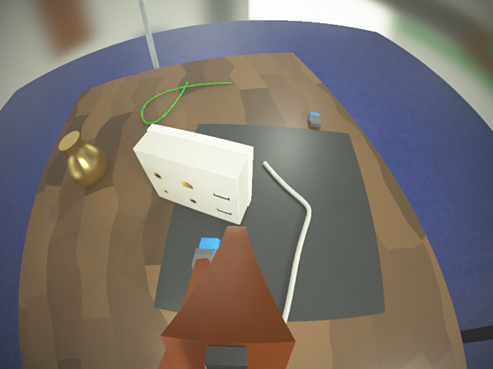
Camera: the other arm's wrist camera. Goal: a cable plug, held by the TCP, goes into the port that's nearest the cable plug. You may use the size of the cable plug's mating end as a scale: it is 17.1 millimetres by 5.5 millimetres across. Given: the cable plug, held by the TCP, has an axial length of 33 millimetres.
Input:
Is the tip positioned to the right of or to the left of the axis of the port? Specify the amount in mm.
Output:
right, 7.9 mm
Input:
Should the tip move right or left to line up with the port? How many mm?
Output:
left, 7.9 mm
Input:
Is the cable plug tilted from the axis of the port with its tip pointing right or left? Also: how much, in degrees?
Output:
left, 10°
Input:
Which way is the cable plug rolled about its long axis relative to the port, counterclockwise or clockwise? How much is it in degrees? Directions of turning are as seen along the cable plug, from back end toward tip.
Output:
counterclockwise, 22°
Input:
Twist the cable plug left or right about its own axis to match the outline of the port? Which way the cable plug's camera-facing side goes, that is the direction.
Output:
right
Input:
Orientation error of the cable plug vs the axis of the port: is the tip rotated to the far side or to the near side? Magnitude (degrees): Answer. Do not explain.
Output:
far side, 4°
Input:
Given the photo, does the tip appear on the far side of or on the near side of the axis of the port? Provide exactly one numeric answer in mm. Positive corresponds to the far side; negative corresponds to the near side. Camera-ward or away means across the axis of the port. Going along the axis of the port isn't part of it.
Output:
+0.3
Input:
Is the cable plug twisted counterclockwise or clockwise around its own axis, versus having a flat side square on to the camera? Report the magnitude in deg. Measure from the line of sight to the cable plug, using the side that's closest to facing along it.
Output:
counterclockwise, 34°
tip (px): (210, 239)
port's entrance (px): (221, 196)
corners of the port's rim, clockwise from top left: (212, 192), (229, 197), (229, 200), (213, 195)
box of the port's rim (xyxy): [212, 192, 229, 200]
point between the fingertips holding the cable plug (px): (206, 261)
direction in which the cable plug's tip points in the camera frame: [0.16, -0.81, 0.56]
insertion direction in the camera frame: [0.34, -0.78, 0.52]
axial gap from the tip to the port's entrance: 42.0 mm
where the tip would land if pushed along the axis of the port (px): (228, 200)
